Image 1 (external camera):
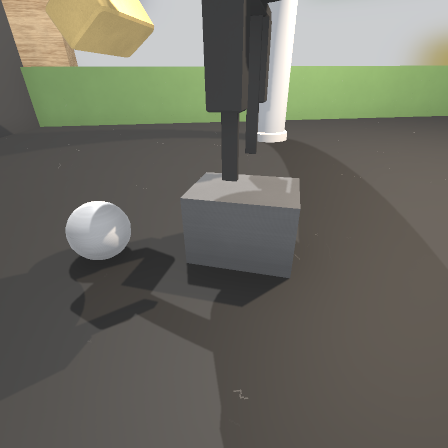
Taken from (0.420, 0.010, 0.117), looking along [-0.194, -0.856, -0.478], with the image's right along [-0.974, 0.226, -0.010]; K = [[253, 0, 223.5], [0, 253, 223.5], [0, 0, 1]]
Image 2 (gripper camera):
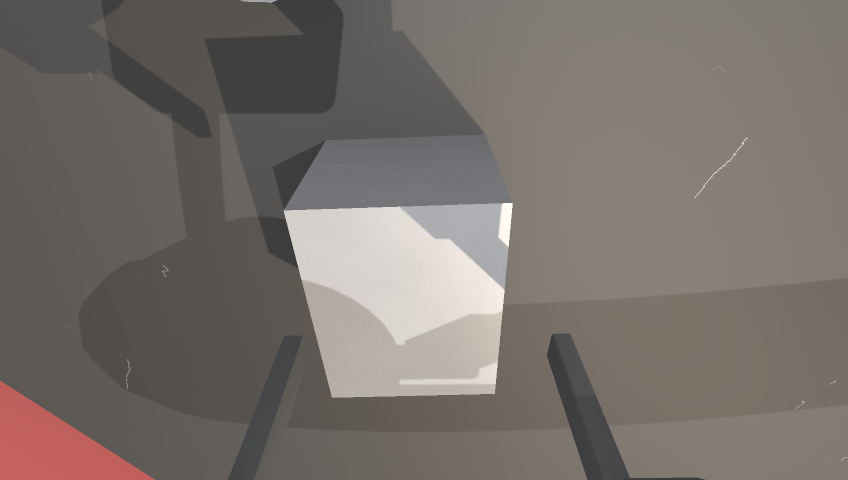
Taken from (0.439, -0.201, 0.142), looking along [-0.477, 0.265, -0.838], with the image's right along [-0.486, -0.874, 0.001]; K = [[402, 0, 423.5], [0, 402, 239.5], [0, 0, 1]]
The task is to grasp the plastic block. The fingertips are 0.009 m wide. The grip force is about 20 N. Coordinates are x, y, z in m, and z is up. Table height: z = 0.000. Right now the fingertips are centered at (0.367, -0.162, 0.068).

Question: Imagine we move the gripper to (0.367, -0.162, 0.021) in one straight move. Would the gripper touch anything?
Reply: Yes.

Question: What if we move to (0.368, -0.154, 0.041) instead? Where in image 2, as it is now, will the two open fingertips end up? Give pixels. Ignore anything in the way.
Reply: (305, 291) and (504, 290)

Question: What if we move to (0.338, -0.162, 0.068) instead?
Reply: (366, 405) and (581, 403)

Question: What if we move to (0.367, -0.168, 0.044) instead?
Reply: (340, 282) and (548, 280)

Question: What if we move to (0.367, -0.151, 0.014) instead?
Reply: (316, 250) and (484, 249)

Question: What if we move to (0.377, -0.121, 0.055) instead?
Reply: (190, 341) and (401, 340)

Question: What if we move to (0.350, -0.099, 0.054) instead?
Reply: (203, 407) and (385, 406)

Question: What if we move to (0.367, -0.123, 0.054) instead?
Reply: (220, 357) and (423, 355)
